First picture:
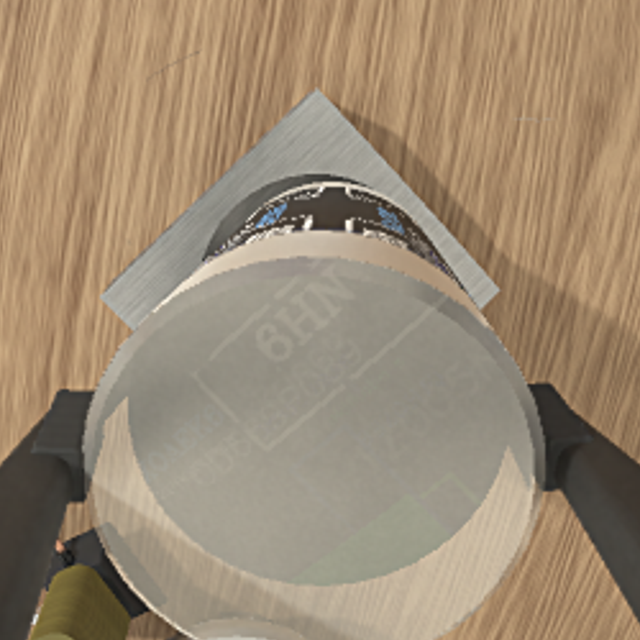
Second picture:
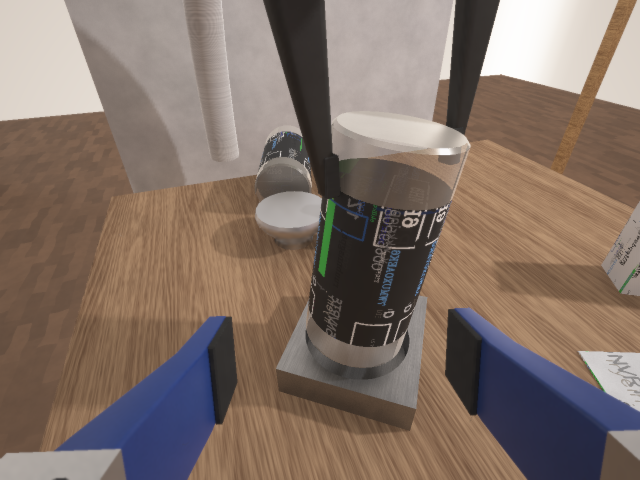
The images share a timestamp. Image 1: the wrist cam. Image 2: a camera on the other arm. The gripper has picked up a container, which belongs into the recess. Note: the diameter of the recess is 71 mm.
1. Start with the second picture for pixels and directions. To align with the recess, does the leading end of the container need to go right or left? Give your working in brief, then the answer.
Leading end at (353, 329), recess at (356, 332)
Gap along the axis ≈ 8.1 mm
Pushed straight in, it lands at (353, 337)
Its miss has a component of 3.5 px left
Scale that way ≈ 1.47 px/mm
Offset = 3.5 / 1.47 = 2.4 mm
So: right

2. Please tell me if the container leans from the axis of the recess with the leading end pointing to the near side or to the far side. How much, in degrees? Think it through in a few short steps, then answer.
Leading end at (353, 329)
50 mm back along its center line: (367, 269)
If it were straight, that would be at (357, 272)
The difference has a component of 4.5 px to the far side
At about 1.11 px/mm, that's 4.5 / 1.11 = 4.1 mm
Its tail end leans asin(4.1 / 50) = 5° that way, so its leading end points to the near side
So: 5 degrees to the near side

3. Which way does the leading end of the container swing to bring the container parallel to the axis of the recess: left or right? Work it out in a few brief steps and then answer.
Leading end at (353, 329)
50 mm back along its center line: (367, 269)
If it were straight, that would be at (357, 272)
The difference has a component of 9.7 px right
At about 1.71 px/mm, that's 9.7 / 1.71 = 5.7 mm
Its tail end leans asin(5.7 / 50) = 7° that way, so its leading end points left
So: right

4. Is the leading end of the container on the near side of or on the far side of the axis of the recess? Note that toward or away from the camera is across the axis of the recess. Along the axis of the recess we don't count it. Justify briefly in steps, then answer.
The second picture: leading end at (353, 329), recess at (356, 332)
The first picture: leading end at (331, 289), recess at (314, 289)
Let g be the gap along the axis, d the offset away from the second picture's camera, and s the offset to the right in the second picture
s ≈ -2.4 mm
In the second picture it looks 2.2 mm out along the axis: 0.64 g + 0.77 d + 0.01 s = 2.2
In the first picture it looks 4.5 mm across the axis (right is positive): -0.88 d - 0.47 s = 4.5
Solving: g = 8.1 mm, d = -3.8 mm
So: near side
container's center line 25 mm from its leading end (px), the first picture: (329, 309)
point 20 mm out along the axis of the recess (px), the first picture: (321, 304)
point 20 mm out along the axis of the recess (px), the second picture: (358, 312)
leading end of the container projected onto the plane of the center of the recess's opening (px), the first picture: (328, 284)
